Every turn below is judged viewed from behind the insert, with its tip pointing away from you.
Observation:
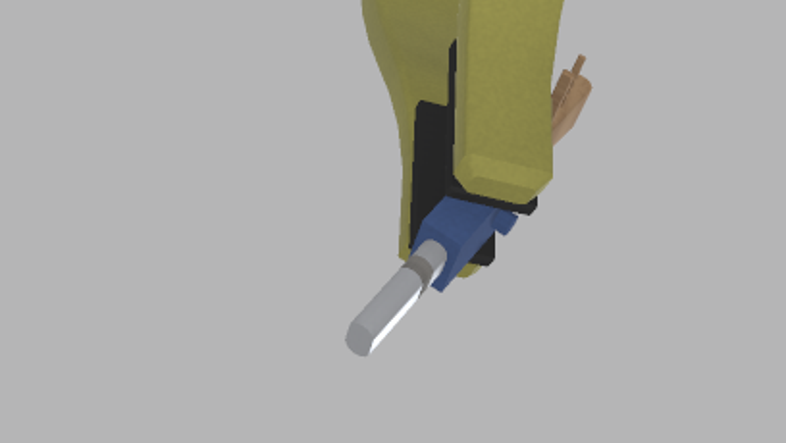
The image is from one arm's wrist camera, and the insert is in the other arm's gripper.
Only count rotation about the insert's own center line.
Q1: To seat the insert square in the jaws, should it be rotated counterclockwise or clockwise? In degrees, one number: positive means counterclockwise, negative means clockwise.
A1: 8
